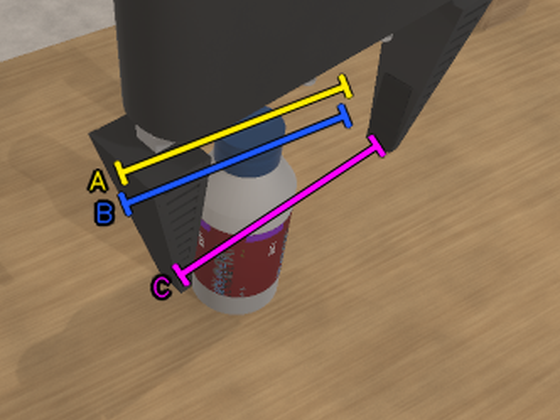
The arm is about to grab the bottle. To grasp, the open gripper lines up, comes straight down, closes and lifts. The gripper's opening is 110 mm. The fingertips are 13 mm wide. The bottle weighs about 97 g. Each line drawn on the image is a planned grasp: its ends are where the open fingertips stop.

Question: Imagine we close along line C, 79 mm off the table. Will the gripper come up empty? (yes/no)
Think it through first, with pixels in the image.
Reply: Open fingertips: (180, 274) and (377, 145)
Way in: clear.
Between the pads: nothing. They close 3 mm to the side of it.
Answer: yes
